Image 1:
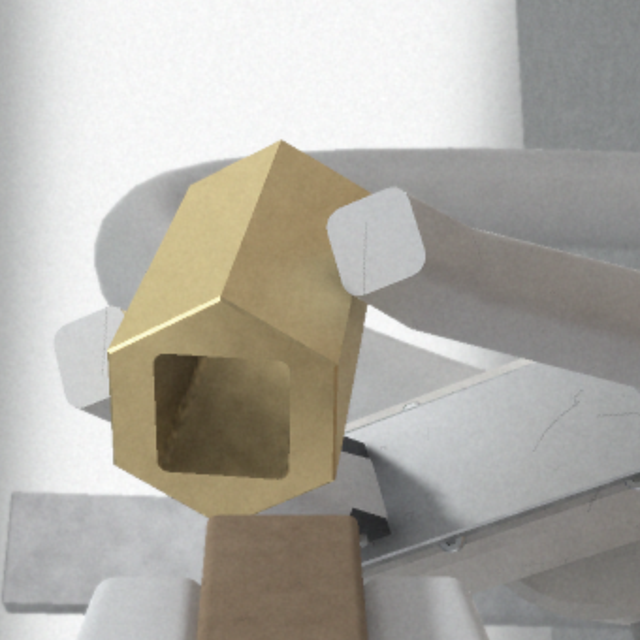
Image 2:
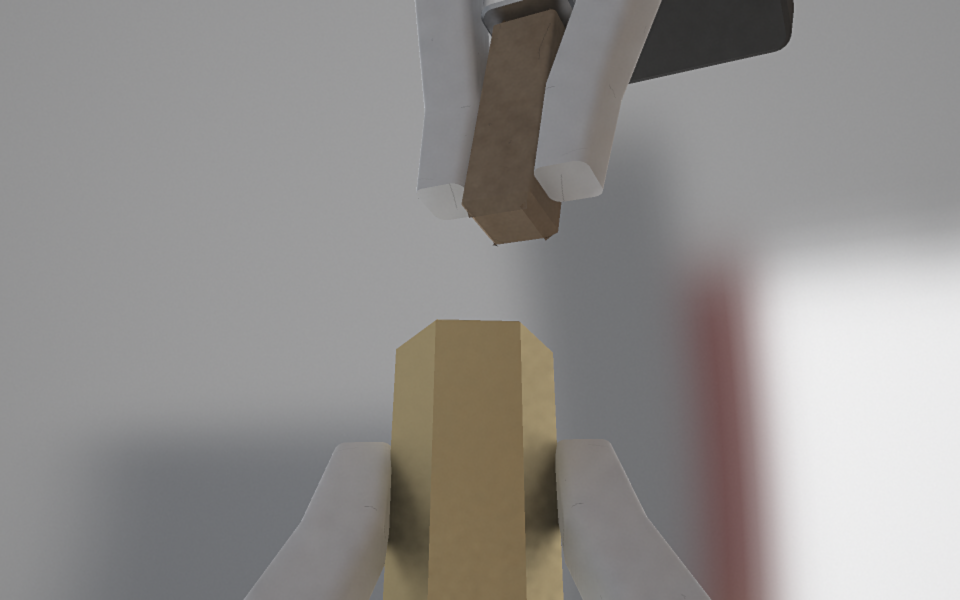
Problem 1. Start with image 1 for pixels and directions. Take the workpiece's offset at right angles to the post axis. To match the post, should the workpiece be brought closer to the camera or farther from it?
Farther

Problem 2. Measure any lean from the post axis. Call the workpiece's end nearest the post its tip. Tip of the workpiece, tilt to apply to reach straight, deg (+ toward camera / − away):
4°

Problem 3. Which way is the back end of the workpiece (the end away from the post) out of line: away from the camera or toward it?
Toward it

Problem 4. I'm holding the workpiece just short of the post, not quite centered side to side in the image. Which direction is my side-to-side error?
Leftward.

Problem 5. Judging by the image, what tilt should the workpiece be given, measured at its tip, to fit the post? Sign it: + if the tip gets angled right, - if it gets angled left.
7°

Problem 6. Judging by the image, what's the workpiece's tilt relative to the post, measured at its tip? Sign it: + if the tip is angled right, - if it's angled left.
-7°
